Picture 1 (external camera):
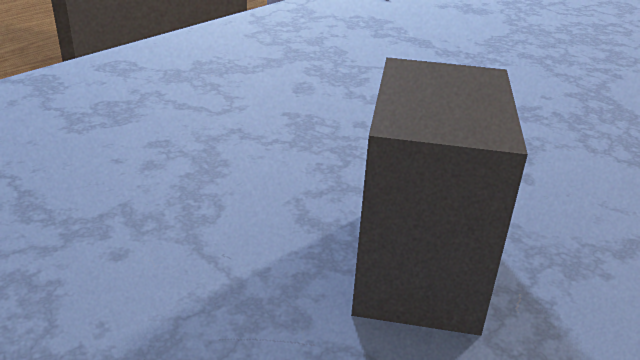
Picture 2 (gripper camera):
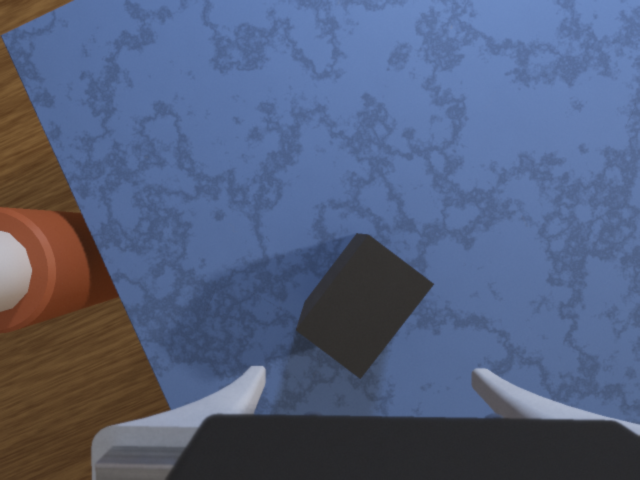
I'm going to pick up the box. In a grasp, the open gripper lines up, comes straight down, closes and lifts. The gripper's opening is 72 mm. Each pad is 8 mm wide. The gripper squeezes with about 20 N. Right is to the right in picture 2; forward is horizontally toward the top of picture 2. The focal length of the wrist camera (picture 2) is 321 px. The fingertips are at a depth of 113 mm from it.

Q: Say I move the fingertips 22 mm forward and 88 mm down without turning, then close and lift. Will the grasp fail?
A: Yes

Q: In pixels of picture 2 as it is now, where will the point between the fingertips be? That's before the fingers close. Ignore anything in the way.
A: (350, 277)
